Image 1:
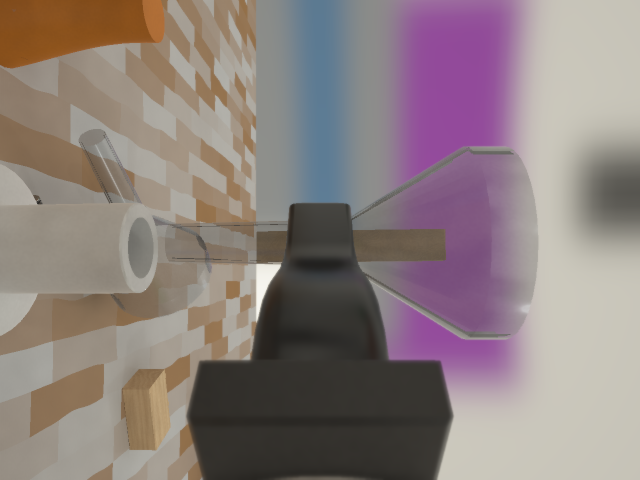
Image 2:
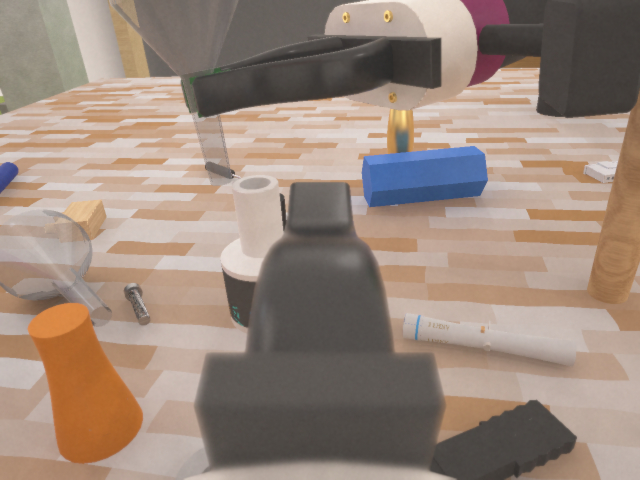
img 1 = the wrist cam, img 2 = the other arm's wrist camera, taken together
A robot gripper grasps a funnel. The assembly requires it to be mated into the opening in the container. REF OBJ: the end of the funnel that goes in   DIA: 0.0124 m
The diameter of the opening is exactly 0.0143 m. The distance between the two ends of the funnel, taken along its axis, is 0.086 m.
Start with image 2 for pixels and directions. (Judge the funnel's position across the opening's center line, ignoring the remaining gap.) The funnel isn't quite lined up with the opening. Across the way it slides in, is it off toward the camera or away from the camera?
away

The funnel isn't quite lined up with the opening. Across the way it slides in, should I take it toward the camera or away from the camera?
toward

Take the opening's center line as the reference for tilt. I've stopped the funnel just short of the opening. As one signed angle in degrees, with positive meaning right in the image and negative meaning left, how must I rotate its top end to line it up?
4°

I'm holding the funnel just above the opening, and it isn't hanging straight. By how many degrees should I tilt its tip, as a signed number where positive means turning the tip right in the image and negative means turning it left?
-4°

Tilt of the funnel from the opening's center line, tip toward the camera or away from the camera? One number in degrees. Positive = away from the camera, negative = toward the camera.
-2

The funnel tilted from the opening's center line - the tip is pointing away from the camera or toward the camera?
Toward
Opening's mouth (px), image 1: (141, 247)
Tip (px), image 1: (170, 242)
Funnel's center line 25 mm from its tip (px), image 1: (265, 242)
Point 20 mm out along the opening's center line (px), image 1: (225, 246)
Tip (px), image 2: (221, 181)
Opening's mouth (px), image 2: (255, 183)
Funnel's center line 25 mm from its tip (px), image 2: (209, 127)
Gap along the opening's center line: 1.3 mm
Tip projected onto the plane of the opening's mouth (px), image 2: (222, 184)
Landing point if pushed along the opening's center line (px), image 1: (165, 242)
